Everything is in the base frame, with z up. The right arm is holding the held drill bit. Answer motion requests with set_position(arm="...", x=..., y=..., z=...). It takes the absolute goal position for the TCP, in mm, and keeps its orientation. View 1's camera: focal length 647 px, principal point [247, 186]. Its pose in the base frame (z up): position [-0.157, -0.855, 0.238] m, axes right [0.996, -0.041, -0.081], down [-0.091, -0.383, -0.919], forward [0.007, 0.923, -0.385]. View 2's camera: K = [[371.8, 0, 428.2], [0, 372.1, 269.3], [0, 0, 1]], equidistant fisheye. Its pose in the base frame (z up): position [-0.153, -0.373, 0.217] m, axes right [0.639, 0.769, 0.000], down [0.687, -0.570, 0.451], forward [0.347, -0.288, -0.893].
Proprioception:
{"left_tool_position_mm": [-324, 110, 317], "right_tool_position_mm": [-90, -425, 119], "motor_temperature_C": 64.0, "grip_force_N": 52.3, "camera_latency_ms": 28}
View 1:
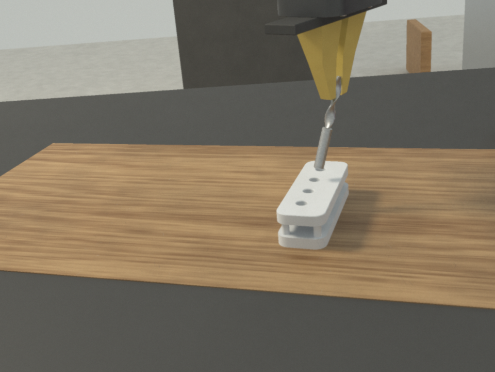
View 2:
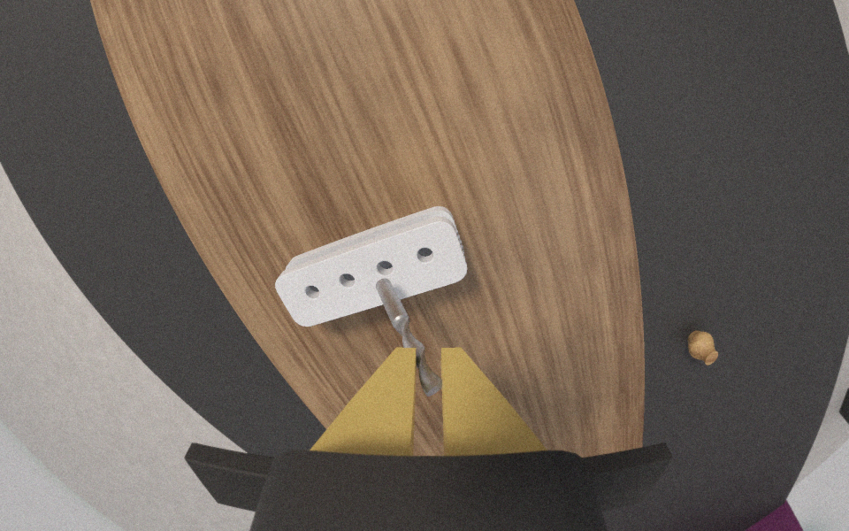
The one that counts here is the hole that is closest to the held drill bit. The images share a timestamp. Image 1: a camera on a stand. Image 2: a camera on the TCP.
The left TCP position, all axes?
[-324, 110, 317]
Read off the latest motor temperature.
64.0 C
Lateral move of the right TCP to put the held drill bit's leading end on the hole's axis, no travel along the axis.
set_position(arm="right", x=-93, y=-423, z=119)
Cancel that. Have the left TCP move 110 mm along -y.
set_position(arm="left", x=-324, y=0, z=317)
